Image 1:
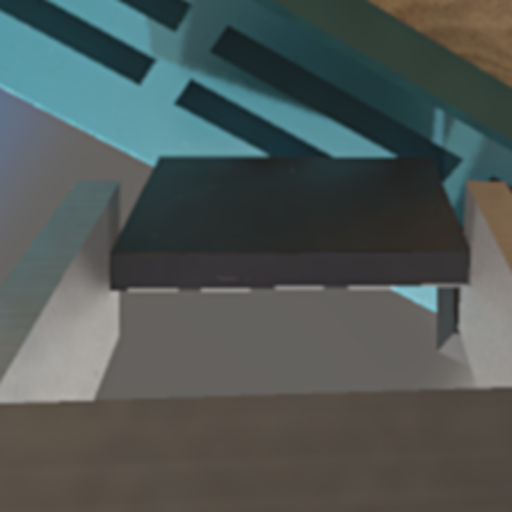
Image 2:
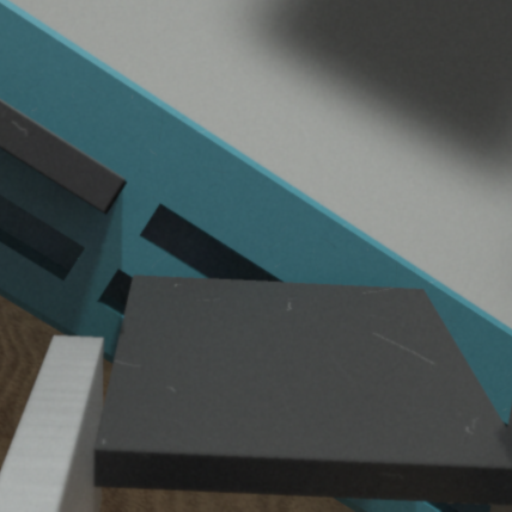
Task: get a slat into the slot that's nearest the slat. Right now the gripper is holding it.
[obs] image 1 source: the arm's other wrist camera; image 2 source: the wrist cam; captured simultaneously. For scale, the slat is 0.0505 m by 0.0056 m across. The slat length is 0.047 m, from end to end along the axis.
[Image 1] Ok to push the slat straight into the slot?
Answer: Not yet. Swing the slat's back end 3.1° left and 20.3° away from the camera, pivoting on its leading end. Twist it 30.8° clockwise, as seen from its back end. Shift the slat 0.6 mm towards the camera. Then push it straight in.

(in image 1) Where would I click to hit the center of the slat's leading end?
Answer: (298, 170)

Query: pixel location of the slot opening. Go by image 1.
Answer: (302, 156)

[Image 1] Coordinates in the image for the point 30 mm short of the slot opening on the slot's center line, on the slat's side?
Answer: (279, 264)

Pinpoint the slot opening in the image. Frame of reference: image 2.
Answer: (271, 296)

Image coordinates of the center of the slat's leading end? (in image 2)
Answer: (277, 295)

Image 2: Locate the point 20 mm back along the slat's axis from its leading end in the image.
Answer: (288, 355)

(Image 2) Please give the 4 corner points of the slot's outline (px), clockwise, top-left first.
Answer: (160, 202), (397, 354), (378, 386), (139, 235)

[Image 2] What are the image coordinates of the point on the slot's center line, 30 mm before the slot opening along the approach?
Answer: (314, 322)

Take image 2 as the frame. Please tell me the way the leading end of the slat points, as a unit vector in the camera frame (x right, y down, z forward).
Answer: [0.00, -0.31, 0.95]

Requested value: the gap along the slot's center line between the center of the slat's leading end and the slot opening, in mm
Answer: 3.8

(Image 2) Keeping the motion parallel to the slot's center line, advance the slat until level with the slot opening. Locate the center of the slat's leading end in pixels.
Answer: (272, 293)

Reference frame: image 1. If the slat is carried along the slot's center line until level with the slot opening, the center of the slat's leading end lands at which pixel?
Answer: (300, 158)

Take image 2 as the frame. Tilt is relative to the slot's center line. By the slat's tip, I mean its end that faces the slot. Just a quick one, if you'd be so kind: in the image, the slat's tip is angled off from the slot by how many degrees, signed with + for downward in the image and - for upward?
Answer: -19.2°

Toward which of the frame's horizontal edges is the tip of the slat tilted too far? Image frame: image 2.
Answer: Toward the top edge
